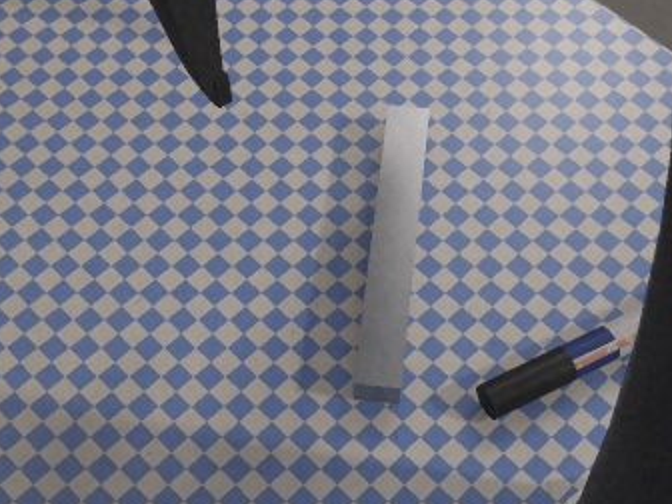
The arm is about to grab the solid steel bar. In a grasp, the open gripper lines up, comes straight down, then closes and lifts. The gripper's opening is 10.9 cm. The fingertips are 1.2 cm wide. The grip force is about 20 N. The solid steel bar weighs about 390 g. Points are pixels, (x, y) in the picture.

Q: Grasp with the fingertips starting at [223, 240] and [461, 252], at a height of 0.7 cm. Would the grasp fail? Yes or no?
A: No
